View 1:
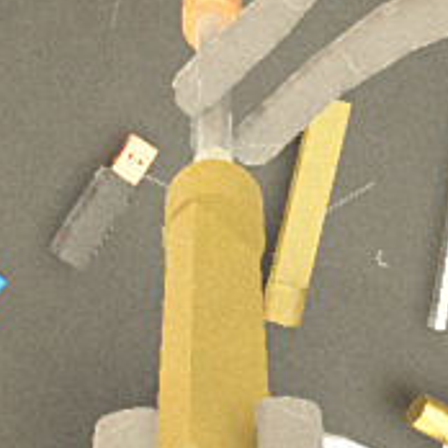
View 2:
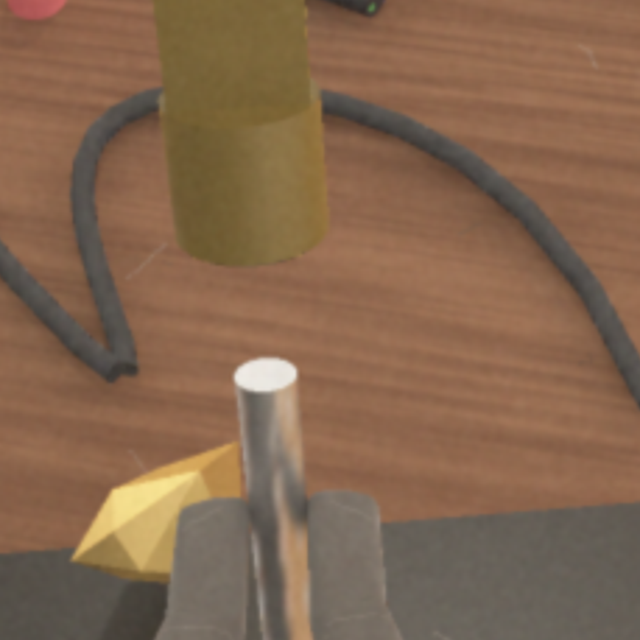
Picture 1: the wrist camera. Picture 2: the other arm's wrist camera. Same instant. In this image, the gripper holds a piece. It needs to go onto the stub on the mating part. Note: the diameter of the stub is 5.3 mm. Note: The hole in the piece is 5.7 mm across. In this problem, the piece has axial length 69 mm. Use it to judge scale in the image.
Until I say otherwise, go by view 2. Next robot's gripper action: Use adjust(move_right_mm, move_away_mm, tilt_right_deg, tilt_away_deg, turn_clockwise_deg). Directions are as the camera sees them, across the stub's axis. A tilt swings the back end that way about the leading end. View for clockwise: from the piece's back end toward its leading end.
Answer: adjust(0.0, 0.0, 0, 0, 0)
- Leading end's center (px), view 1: (214, 203)
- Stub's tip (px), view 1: (213, 164)
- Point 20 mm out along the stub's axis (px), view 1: (213, 223)
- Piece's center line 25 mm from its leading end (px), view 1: (214, 287)
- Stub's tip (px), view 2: (265, 374)
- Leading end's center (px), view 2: (252, 232)
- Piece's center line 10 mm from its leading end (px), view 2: (241, 116)
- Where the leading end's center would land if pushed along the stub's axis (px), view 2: (265, 375)
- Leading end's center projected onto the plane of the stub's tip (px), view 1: (213, 164)
